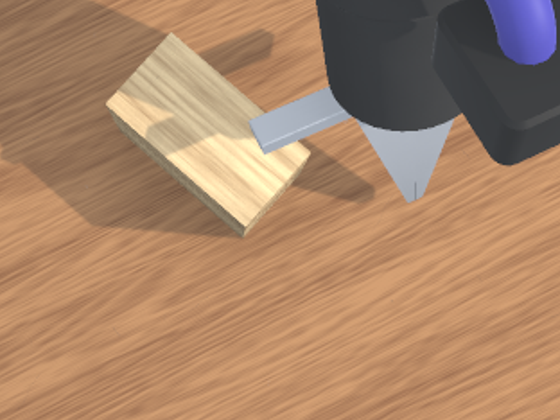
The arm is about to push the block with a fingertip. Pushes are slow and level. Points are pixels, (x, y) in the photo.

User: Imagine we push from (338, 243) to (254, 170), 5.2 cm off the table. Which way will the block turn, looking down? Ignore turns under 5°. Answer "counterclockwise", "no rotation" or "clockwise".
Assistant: no rotation
